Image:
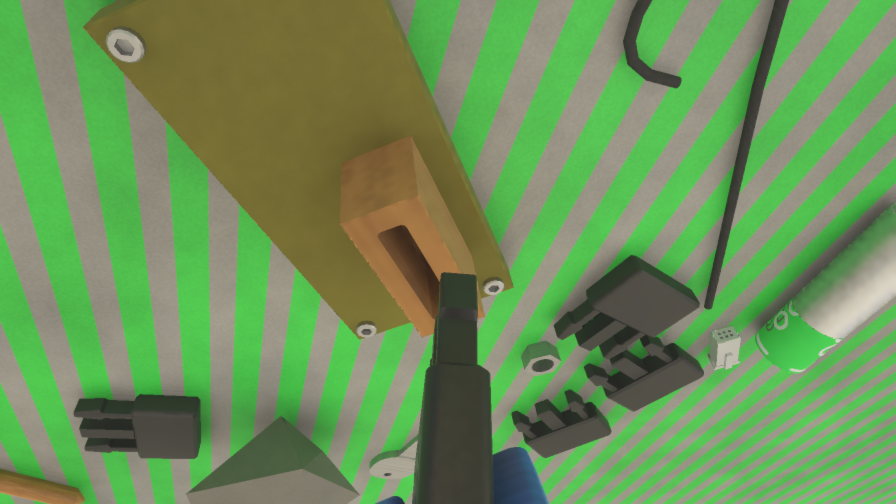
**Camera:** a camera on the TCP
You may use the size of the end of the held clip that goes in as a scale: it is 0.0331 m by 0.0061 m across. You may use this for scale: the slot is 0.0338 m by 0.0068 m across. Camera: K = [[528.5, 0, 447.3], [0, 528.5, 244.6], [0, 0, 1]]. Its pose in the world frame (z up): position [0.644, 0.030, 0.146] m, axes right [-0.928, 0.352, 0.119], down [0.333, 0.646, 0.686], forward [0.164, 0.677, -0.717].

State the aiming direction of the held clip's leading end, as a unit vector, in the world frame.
[-0.15, 0.02, -0.99]

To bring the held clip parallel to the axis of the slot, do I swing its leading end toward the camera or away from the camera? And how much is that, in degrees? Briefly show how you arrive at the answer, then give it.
If it were straight, the held clip would be seen about 53° from end-on
It's seen about 54° from end-on
Its back end leans 54 - 53 = 1° away from the camera, so its leading end points toward the camera
So: Away, 1°

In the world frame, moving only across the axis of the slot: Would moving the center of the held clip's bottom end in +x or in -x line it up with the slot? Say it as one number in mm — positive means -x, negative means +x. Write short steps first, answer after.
Move right ≈ -4.9 mm, along [-0.96, 0.29, 0.00]
Move away from the camera ≈ 11.9 mm, along [0.29, 0.96, 0.00]
x: -4.9 × -0.96 + 11.9 × 0.29 = 8.2 mm
So: -8.2

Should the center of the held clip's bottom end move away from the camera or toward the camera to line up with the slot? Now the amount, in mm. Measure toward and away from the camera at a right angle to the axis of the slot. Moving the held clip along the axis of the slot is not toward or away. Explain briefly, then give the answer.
Leading end at (450, 325), slot at (420, 276)
Gap along the axis ≈ 24.4 mm
Pushed straight in, it lands at (437, 237)
Its miss has a component of 36.7 px toward the camera
Scale that way ≈ 3.09 px/mm
Offset = 36.7 / 3.09 = 11.9 mm
So: Away, 11.9 mm

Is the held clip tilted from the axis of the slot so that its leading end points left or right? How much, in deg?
Right, 9°

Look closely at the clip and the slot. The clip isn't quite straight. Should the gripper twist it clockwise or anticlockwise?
anticlockwise

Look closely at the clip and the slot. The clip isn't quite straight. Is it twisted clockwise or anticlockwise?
clockwise

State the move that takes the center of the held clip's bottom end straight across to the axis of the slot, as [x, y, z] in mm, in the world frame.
[8.2, 9.9, 0.0]

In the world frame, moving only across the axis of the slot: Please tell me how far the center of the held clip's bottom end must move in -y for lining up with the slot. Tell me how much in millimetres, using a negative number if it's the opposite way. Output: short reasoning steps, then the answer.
Move right ≈ -4.9 mm, along [-0.96, 0.29, 0.00]
Move away from the camera ≈ 11.9 mm, along [0.29, 0.96, 0.00]
y: -4.9 × 0.29 + 11.9 × 0.96 = 10.0 mm
So: -10.0

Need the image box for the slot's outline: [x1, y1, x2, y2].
[375, 223, 458, 320]

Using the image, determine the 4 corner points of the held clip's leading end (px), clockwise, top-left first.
(441, 271), (477, 274), (458, 368), (429, 366)

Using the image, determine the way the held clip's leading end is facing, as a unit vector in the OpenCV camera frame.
[0.03, -0.72, 0.70]

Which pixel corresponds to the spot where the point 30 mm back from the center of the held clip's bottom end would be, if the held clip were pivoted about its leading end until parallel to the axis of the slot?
(476, 488)
